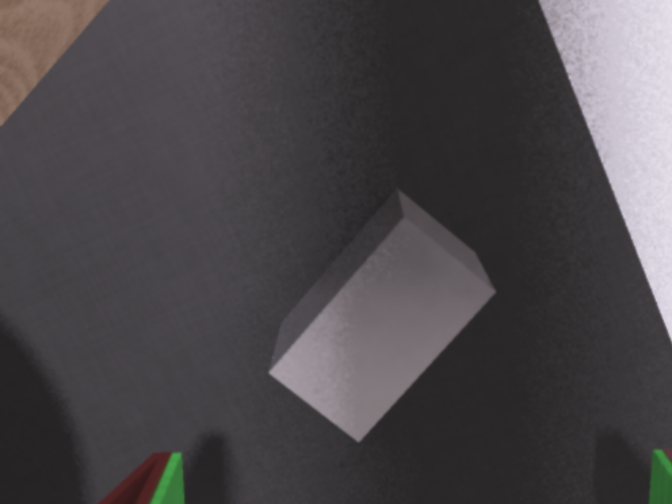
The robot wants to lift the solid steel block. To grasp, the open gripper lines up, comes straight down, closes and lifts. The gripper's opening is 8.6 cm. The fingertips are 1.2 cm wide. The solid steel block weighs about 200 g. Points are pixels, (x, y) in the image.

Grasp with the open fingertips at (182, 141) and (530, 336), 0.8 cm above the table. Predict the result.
It's held firmly, and lifts cleanly.
